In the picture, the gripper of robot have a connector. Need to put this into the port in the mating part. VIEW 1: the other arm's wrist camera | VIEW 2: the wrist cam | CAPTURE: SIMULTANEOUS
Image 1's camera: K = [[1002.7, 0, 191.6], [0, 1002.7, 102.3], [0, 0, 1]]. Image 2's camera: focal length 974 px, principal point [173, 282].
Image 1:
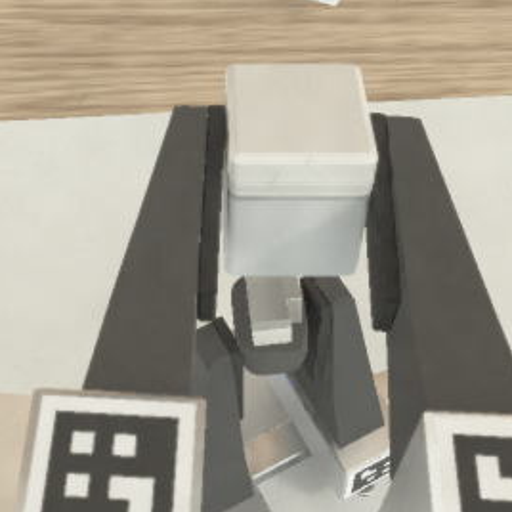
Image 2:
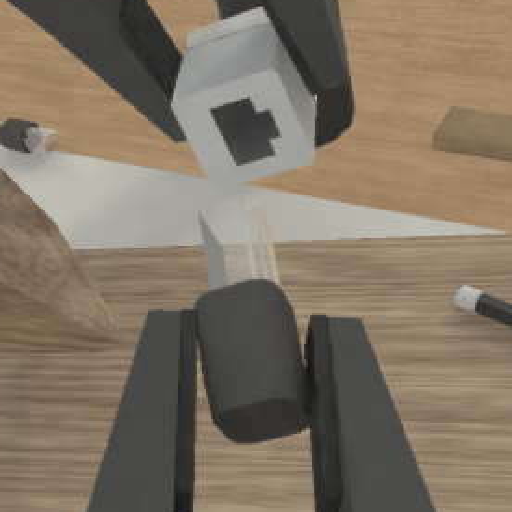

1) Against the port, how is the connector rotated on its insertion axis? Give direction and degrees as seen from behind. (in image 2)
Clockwise 4°
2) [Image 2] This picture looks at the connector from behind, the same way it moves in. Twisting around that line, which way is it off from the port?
Clockwise.
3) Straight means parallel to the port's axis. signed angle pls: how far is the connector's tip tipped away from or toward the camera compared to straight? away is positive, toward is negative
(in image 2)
-15°
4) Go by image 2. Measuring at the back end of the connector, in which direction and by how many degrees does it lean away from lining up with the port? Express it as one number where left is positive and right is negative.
-15°
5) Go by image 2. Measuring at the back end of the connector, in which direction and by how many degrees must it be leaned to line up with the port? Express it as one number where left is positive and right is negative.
+15°
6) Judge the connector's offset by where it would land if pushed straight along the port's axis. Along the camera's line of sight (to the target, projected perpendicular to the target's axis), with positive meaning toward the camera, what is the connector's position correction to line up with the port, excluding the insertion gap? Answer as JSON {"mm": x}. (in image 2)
{"mm": 3.4}
